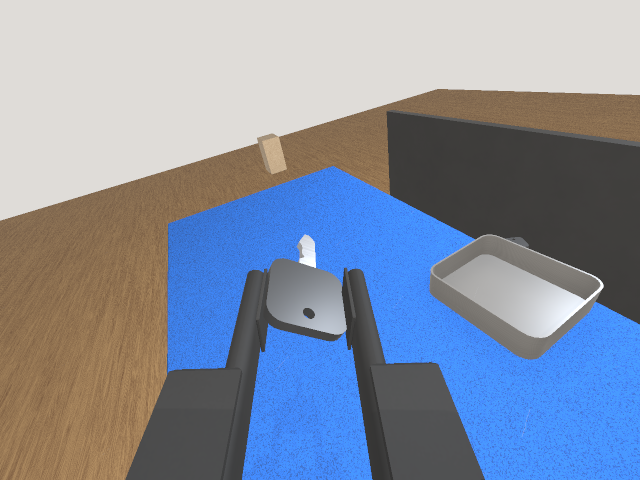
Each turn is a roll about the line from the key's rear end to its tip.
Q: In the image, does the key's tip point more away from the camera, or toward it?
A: Away
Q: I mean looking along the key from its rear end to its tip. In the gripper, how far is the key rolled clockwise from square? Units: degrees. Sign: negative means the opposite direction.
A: 24
